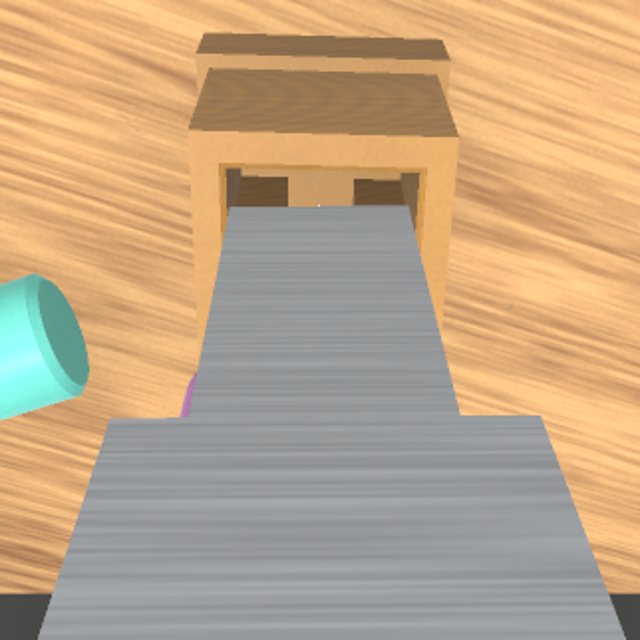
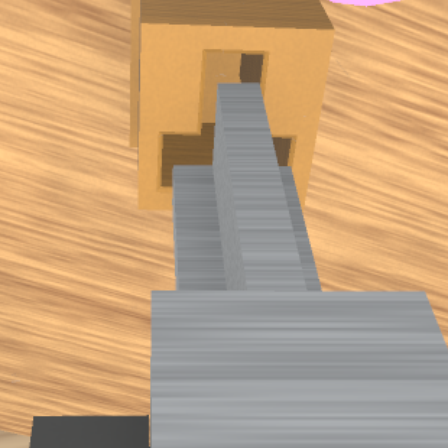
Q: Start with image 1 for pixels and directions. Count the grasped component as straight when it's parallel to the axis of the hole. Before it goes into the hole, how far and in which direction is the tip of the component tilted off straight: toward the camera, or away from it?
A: 2° away from the camera
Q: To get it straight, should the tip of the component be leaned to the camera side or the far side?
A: Lean it 2° to the camera side.
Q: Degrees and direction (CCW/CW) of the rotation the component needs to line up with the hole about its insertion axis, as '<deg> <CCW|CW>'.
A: 2 CW
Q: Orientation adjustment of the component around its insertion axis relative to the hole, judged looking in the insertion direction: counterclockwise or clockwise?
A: clockwise
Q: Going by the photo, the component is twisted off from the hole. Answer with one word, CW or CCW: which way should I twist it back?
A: CW
